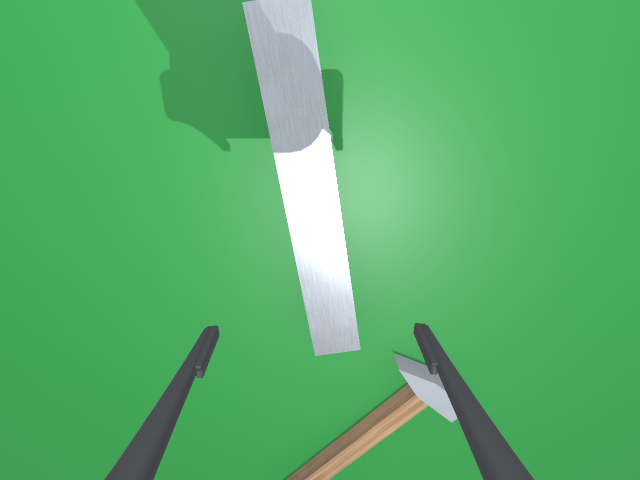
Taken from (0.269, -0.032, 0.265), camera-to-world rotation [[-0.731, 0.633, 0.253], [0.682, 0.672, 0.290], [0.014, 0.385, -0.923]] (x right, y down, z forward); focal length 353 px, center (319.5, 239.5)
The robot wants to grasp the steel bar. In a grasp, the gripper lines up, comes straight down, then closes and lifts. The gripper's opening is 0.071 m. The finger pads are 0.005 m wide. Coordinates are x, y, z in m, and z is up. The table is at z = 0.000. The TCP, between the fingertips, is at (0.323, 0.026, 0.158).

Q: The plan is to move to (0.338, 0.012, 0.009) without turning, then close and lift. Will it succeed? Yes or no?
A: No
